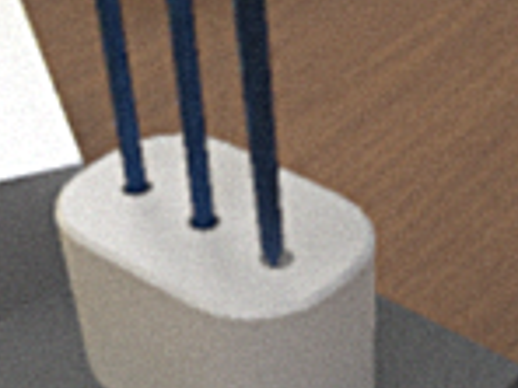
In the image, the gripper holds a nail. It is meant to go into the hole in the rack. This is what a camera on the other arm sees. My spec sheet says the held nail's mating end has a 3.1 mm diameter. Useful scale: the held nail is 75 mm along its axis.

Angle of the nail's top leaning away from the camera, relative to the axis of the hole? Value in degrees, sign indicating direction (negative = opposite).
-20
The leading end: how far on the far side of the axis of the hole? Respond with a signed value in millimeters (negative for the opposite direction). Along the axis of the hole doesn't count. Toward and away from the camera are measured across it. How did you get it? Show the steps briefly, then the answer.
Leading end at [274, 267], hole at [276, 258]
Gap along the axis ≈ 1.2 mm
Pushed straight in, it lands at [274, 275]
Its miss has a component of 16.7 px toward the camera
Scale that way ≈ 5.02 px/mm
Offset = 16.7 / 5.02 = 3.3 mm
Answer: -3.3
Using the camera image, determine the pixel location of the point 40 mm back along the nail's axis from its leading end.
[251, 29]
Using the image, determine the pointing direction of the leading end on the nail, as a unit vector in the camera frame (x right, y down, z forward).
[-0.01, 0.41, 0.91]
